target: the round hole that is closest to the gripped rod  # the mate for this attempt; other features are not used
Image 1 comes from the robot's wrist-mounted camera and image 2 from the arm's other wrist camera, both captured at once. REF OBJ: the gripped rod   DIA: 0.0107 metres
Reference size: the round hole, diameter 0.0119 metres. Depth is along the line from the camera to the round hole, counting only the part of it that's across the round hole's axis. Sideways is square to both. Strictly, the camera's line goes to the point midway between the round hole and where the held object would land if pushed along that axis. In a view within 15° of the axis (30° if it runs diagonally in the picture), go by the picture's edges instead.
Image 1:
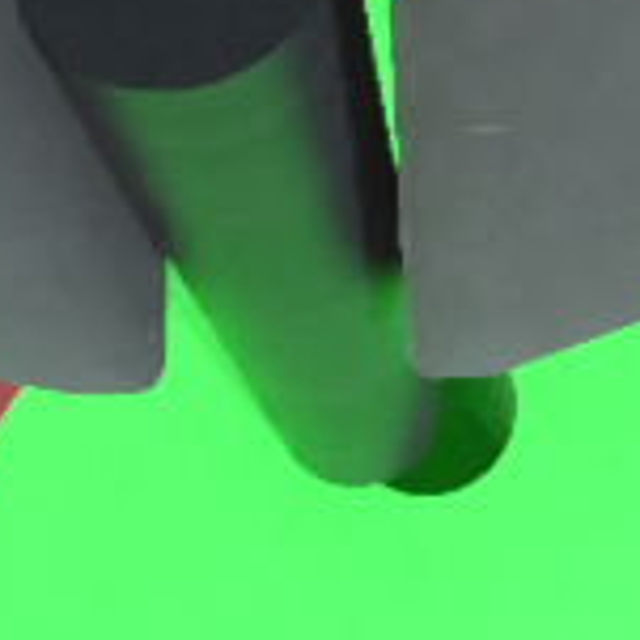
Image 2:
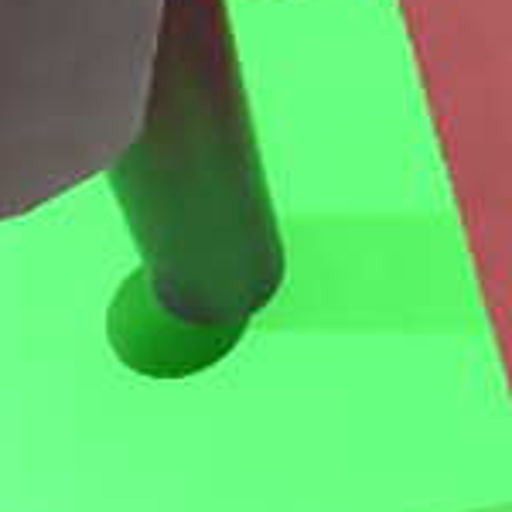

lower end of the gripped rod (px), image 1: [355, 405]
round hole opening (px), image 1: [426, 405]
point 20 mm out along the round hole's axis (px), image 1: [424, 310]
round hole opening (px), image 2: [178, 312]
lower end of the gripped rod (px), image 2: [217, 268]
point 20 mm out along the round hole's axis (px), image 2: [89, 145]
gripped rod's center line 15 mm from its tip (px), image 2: [176, 139]
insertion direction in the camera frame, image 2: [0.23, 0.43, 0.87]
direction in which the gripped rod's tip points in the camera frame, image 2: [0.17, 0.44, 0.88]
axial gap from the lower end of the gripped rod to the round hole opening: 0.5 mm
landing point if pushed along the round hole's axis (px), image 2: [219, 271]
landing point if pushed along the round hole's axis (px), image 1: [356, 407]

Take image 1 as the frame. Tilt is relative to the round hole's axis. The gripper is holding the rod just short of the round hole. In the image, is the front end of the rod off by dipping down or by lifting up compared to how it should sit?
down

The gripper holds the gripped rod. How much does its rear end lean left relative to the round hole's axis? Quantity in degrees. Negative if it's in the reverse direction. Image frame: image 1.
3

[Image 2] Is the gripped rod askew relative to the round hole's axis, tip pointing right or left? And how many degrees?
left, 4 degrees

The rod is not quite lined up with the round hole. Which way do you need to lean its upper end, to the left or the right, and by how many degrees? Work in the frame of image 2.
To the left, 4°

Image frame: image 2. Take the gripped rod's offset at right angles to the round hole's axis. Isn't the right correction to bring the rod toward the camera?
Yes

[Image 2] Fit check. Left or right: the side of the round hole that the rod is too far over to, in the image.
Right
